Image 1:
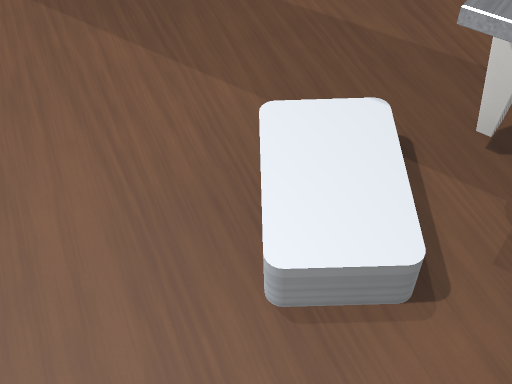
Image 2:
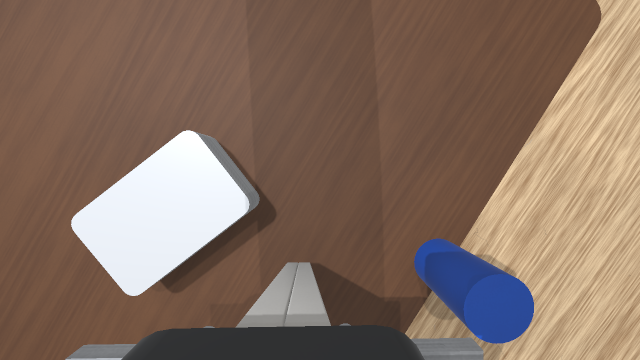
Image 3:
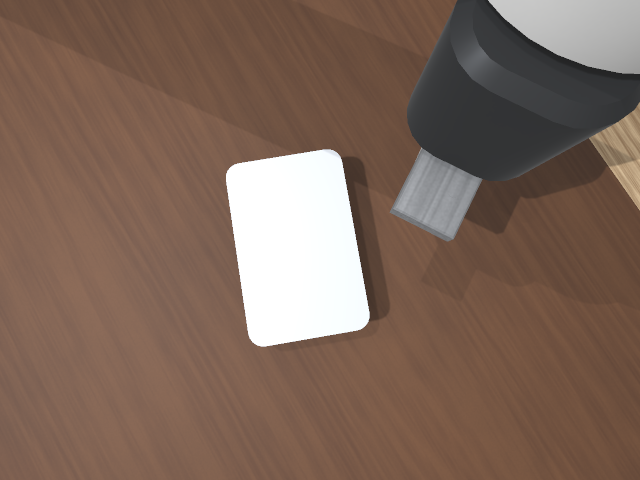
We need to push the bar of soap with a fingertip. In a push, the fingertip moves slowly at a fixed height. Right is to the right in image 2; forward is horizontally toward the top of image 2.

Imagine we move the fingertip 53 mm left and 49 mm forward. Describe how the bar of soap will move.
It slides, and turns counterclockwise by about 35° (seen from above).

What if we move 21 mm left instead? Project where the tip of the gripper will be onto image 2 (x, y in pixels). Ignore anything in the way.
[261, 267]
